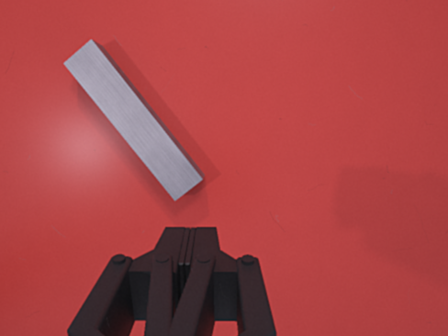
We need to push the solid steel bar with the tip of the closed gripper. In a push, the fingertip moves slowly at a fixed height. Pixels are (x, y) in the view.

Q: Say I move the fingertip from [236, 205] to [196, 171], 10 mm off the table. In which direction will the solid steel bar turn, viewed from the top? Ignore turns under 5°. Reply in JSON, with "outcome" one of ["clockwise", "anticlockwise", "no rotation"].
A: {"outcome": "no rotation"}
